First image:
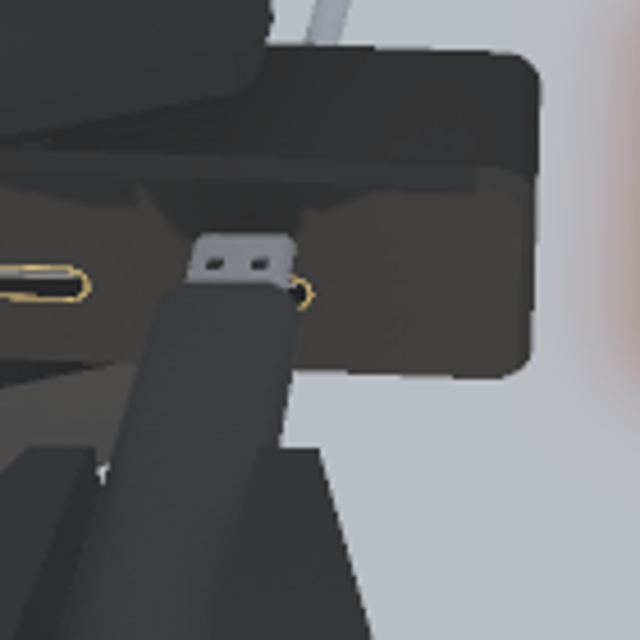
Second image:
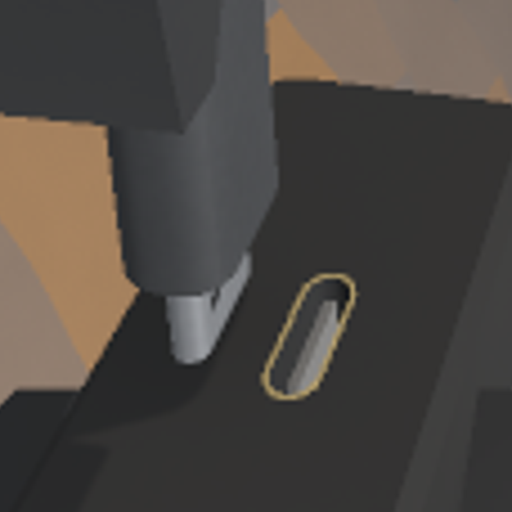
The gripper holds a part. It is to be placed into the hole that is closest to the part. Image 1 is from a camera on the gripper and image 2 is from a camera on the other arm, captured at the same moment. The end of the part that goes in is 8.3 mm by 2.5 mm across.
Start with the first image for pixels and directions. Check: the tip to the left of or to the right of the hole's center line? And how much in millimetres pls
1.9 mm left
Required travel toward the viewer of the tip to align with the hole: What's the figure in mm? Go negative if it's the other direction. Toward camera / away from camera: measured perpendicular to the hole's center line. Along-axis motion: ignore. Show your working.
The first image: tip at (246, 243), hole at (256, 291)
The second image: tip at (212, 311), hole at (311, 333)
Let g be the gap along the axis, d the offset away from the first image's camera, and s the offset to the right in the first image
s ≈ -1.9 mm
In the first image it looks -3.4 mm out along the axis: 0.74 g + 0.67 d + 0.01 s = -3.4
In the second image it looks 2.7 mm out along the axis: 0.67 g - 0.48 d + 0.57 s = 2.7
Solving: g = 1.1 mm, d = -6.3 mm
So: -6.3
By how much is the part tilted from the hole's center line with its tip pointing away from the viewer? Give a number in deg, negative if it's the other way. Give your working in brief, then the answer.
If it were straight, the part would be seen about 46° from end-on
It's seen about 47° from end-on
Its rear end leans 47 - 46 = 1° away from the viewer, so its tip points toward the viewer
So: -1
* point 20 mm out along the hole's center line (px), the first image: (202, 509)
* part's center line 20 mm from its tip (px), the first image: (193, 463)
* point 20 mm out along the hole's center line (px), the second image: (284, 88)
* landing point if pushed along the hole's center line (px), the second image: (214, 324)
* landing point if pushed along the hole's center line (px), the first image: (249, 233)
